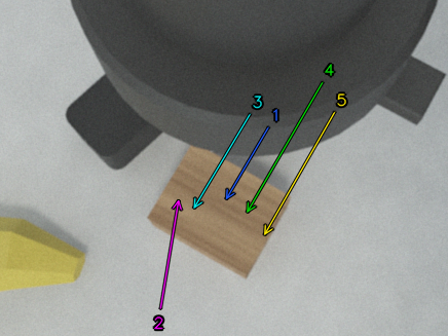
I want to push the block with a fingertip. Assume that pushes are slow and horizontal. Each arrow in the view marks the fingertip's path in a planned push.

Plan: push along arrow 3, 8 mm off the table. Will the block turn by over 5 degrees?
Yes
